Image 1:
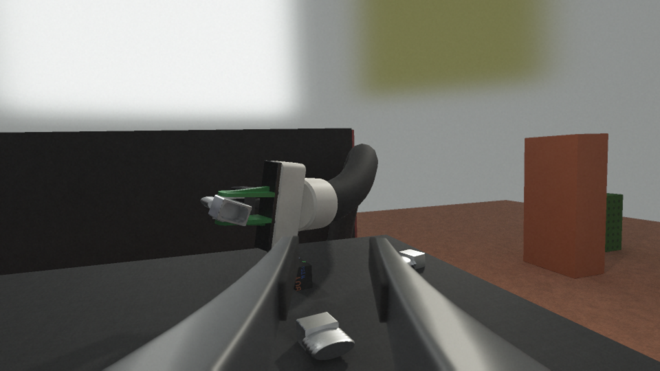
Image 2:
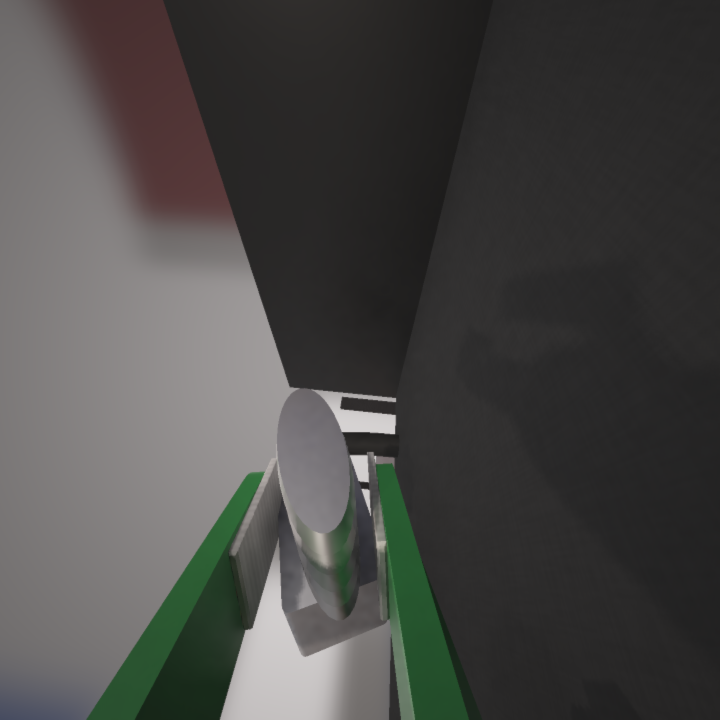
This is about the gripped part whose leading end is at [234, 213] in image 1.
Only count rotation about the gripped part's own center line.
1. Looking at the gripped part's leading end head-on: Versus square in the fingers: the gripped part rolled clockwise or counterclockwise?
Clockwise
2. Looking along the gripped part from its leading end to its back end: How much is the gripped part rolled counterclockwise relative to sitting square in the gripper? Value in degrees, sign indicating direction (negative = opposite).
-14
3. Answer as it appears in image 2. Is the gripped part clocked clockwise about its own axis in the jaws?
No
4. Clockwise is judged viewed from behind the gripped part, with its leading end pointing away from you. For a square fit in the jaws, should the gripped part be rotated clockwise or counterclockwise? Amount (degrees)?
14° clockwise
